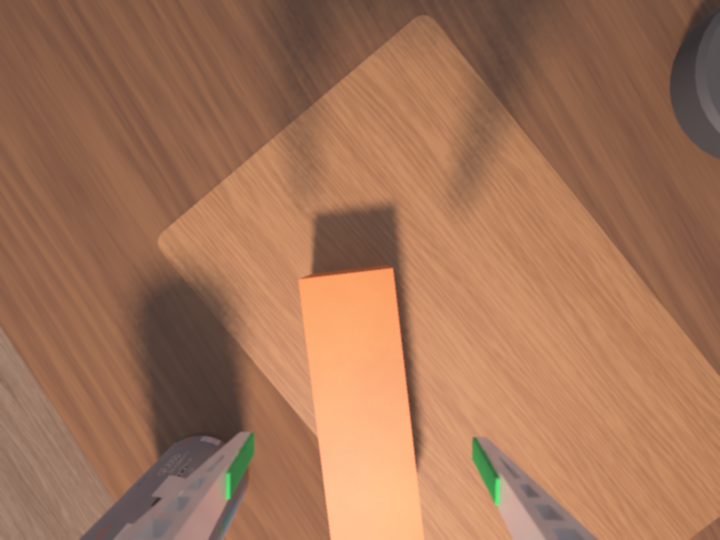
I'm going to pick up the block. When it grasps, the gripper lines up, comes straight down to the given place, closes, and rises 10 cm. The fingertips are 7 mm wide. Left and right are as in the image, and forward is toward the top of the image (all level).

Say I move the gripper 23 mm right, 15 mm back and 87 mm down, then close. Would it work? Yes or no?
No
